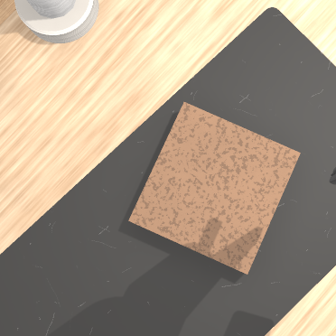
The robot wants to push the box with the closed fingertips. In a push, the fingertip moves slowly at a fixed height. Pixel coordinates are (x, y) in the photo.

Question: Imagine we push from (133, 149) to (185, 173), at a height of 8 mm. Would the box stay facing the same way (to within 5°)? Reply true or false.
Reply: true
